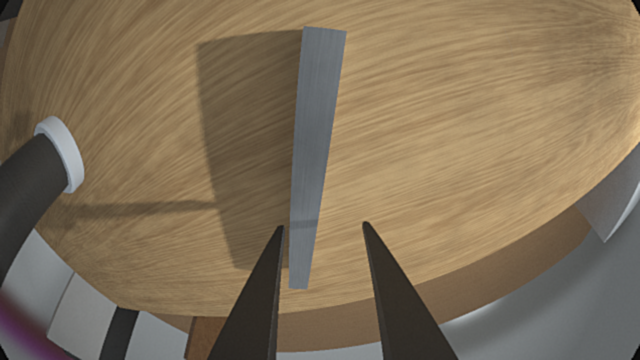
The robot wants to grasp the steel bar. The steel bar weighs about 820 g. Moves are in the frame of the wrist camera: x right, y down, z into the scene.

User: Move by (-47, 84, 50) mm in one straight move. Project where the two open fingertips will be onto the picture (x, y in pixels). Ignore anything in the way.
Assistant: (248, 297) and (298, 299)

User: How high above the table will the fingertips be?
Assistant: 40 mm

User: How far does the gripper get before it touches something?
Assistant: All the way

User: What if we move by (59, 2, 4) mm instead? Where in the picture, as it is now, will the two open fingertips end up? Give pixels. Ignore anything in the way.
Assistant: (376, 228) and (440, 221)

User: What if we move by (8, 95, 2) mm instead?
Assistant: (301, 342) and (364, 338)

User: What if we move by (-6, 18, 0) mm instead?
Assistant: (276, 254) and (352, 251)

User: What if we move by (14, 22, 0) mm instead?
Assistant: (307, 260) and (381, 255)
